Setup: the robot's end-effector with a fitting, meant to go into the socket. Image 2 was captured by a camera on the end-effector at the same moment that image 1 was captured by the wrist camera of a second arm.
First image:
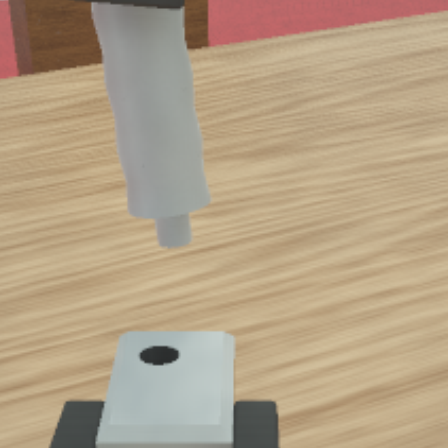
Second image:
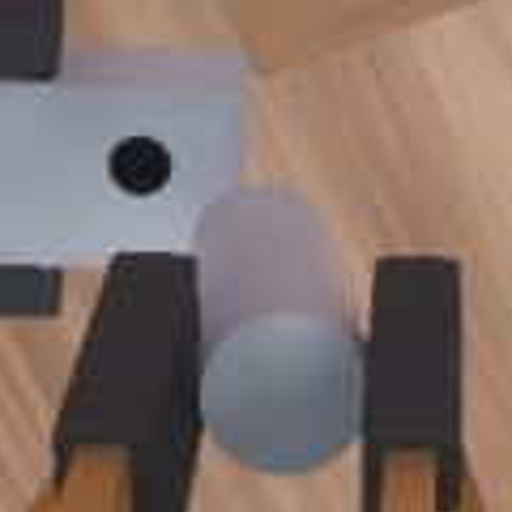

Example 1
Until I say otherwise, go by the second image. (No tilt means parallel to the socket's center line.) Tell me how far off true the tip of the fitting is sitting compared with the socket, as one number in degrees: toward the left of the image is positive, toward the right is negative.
3°

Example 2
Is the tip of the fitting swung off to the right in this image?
No.

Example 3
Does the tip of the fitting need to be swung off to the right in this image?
Yes.

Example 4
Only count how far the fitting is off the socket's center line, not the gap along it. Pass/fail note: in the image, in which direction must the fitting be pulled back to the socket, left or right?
Left

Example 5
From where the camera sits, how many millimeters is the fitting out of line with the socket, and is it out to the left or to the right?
11 mm, to the right

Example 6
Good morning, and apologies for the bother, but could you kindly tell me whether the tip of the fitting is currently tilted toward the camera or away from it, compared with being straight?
Away

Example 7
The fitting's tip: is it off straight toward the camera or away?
Away, by 8°.
